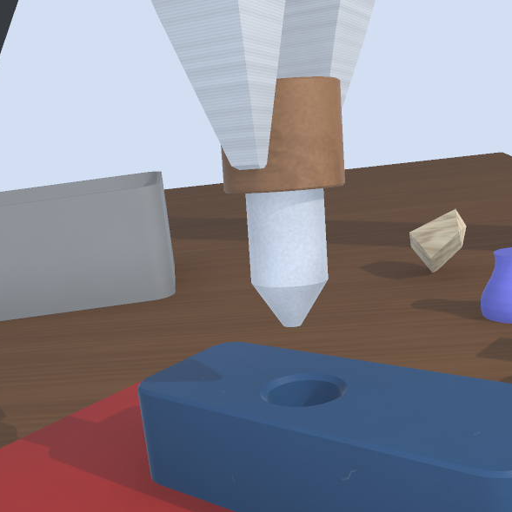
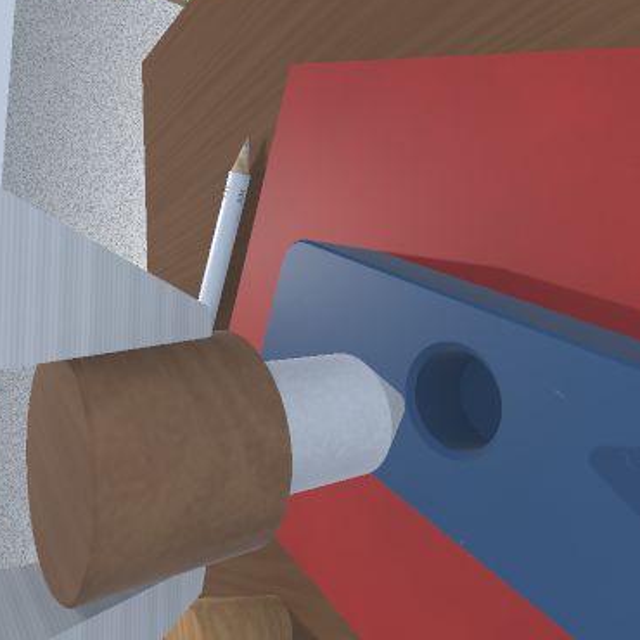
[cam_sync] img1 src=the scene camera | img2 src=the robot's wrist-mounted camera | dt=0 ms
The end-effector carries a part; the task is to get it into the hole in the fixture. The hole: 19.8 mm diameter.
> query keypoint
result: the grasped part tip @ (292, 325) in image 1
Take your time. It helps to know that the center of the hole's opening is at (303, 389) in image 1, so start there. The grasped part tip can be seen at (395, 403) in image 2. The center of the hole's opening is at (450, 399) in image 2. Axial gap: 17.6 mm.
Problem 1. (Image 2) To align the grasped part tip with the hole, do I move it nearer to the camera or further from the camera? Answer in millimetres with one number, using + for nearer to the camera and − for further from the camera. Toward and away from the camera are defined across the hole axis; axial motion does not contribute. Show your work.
Image 2: tip at (395, 403), hole at (450, 399)
Image 1: tip at (292, 325), hole at (303, 389)
Let g be the gap along the axis, d the offset away from image 2's camera, and s the offset downward in image 2
s ≈ 0.2 mm
In image 2 it looks 9.6 mm out along the axis: 0.59 g + 0.81 d = 9.6
In image 1 it looks 16.5 mm out along the axis: 0.93 g - 0.06 d + 0.37 s = 16.5
Solving: g = 17.6 mm, d = -1.0 mm
=> -1.0
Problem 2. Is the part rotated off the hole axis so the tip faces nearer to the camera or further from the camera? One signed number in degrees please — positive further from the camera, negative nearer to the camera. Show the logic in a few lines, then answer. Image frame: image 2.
If it were straight, the part would be seen about 41° from end-on
It's seen about 44° from end-on
Its tail end leans 44 - 41 = 3° further from the camera, so its tip points nearer to the camera
=> -3
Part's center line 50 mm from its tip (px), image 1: (280, 129)
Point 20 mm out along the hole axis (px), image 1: (295, 316)
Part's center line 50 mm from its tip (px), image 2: (136, 451)
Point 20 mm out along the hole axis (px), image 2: (381, 403)
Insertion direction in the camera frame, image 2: [0.83, 0.14, 0.54]
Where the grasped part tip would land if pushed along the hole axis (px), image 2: (455, 400)
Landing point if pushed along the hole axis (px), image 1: (299, 389)
